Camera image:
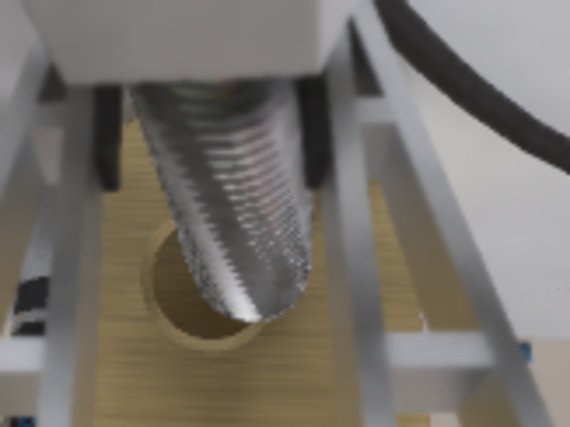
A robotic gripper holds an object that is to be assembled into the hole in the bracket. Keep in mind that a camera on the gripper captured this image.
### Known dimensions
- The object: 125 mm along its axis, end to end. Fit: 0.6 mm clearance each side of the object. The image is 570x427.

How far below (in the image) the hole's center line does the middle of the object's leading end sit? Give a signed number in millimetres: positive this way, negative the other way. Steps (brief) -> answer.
Leading end at (251,261), hole at (211,274)
Gap along the axis ≈ 14.5 mm
Pushed straight in, it lands at (250,278)
Its miss has a component of 4.5 px toward the bottom of the picture
Scale that way ≈ 5.92 px/mm
Offset = 4.5 / 5.92 = 0.8 mm
So: 0.8
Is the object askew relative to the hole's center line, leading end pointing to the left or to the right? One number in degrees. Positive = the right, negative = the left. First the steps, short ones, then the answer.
Leading end at (251,261)
50 mm back along its center line: (234,155)
If it were straight, that would be at (261,177)
The difference has a component of 26.3 px to the left
At about 8.02 px/mm, that's 26.3 / 8.02 = 3.3 mm
Its rear end leans asin(3.3 / 50) = 4° that way, so its leading end points to the right
So: 4
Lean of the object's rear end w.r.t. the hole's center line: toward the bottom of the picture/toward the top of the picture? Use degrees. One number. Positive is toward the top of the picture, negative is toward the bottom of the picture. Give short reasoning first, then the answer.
Leading end at (251,261)
50 mm back along its center line: (234,155)
If it were straight, that would be at (261,177)
The difference has a component of 22.3 px toward the top of the picture
At about 7.97 px/mm, that's 22.3 / 7.97 = 2.8 mm
Its rear end leans asin(2.8 / 50) = 3° that way, so its leading end points toward the bottom of the picture
So: 3
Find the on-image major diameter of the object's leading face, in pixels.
112 px
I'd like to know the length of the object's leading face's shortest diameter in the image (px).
108 px
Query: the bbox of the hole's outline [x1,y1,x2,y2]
[151, 214, 270, 338]
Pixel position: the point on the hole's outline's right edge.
(270,274)
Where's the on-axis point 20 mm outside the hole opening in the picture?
(209,249)
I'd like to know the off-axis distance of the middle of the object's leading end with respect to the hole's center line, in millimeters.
6.9 mm
